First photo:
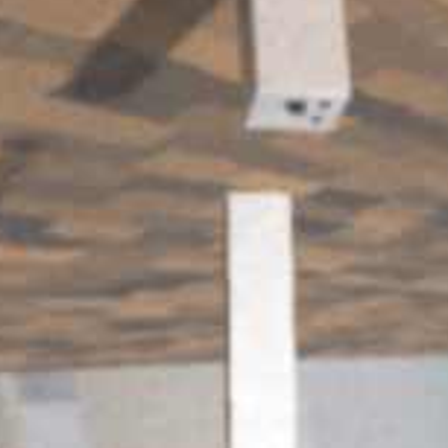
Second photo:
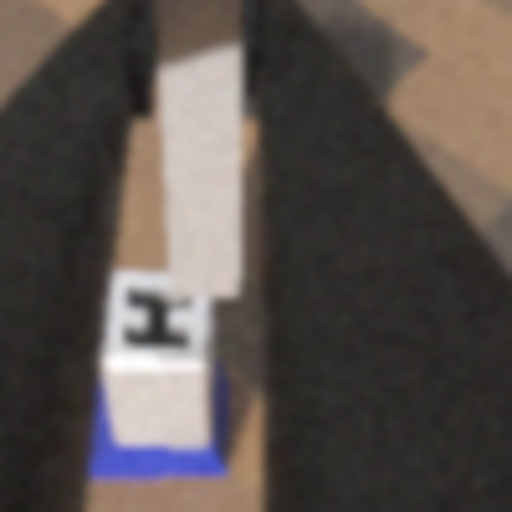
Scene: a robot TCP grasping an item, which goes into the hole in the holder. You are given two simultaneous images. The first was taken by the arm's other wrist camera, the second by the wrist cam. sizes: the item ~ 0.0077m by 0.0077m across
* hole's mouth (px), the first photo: (295, 112)
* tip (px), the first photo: (255, 199)
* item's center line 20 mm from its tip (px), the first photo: (258, 350)
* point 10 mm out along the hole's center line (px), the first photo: (299, 181)
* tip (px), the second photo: (205, 268)
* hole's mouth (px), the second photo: (157, 317)
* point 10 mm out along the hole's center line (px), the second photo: (154, 279)
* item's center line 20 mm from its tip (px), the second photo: (203, 161)
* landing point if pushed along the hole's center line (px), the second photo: (207, 318)
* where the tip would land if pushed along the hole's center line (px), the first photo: (251, 111)
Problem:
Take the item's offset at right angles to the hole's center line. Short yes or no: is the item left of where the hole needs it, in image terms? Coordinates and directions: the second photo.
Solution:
No
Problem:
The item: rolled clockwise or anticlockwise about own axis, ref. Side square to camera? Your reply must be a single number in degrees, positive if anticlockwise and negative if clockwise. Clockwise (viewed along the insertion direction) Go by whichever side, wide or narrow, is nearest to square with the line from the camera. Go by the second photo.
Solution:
-2
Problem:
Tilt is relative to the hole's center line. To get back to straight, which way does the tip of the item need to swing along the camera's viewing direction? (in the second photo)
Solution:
Away from the camera
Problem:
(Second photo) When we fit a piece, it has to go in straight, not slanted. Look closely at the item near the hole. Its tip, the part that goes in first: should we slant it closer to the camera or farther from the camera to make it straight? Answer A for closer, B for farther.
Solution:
B
